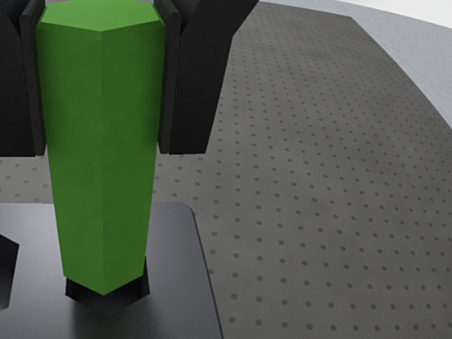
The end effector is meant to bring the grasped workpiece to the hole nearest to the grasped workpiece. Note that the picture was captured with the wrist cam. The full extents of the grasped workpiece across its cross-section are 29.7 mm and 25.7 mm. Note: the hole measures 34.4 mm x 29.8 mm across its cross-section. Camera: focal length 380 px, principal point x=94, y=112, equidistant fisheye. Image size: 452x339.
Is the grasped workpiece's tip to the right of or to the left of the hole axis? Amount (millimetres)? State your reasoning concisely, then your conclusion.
Tip at x=102, y=260, hole at x=107, y=275
Gap along the axis ≈ 11.7 mm
Pushed straight in, it lands at x=103, y=278
Its miss has a component of 4.1 px left
Scale that way ≈ 2.76 px/mm
Offset = 4.1 / 2.76 = 1.5 mm
Answer: Left, 1.5 mm

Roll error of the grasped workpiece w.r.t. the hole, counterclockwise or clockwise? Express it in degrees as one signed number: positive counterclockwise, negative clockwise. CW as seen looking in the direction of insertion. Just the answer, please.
0

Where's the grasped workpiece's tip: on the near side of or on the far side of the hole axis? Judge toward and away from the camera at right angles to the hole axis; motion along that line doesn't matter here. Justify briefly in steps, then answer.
Tip at x=102, y=260, hole at x=107, y=275
Gap along the axis ≈ 11.7 mm
Pushed straight in, it lands at x=103, y=278
Its miss has a component of 3.0 px to the near side
Scale that way ≈ 2.22 px/mm
Offset = 3.0 / 2.22 = 1.4 mm
Answer: Near side
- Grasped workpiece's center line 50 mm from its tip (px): x=101, y=142
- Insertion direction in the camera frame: [0.02, 0.85, 0.52]
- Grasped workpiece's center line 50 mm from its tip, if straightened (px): x=101, y=142
